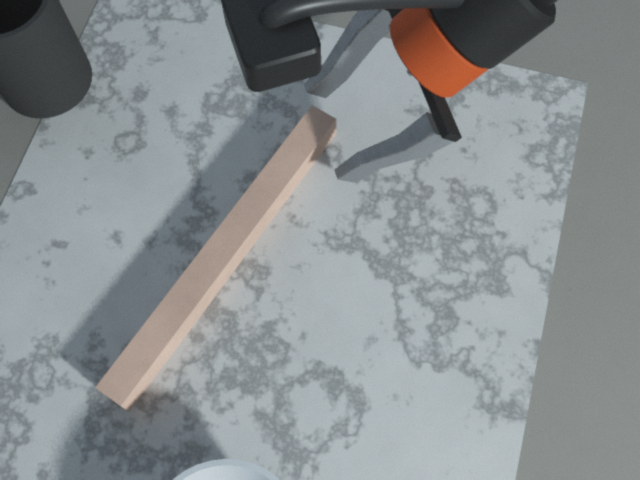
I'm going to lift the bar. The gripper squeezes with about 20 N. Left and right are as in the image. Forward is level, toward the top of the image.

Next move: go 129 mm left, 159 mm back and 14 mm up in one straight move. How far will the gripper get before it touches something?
About 13 mm
